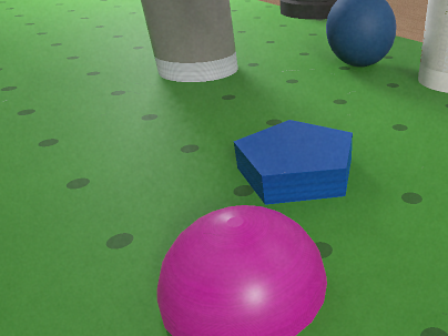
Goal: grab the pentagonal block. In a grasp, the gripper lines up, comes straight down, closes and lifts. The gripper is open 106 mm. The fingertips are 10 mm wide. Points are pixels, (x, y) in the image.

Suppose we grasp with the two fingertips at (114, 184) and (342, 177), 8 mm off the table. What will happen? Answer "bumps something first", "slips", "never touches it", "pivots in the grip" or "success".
bumps something first
